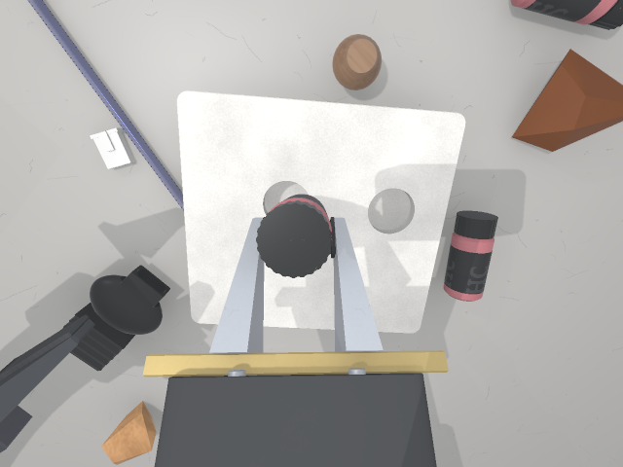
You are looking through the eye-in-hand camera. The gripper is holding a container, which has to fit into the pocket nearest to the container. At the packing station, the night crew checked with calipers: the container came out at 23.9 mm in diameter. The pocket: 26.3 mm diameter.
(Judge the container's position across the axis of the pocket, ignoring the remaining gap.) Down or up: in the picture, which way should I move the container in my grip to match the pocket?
up

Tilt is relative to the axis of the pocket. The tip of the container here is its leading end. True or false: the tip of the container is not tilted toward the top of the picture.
True

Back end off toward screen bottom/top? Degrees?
Toward screen top, 9°

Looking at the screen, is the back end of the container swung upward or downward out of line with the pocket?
upward

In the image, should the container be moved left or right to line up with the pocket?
Left

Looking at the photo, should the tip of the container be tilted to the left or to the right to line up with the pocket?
To the left.
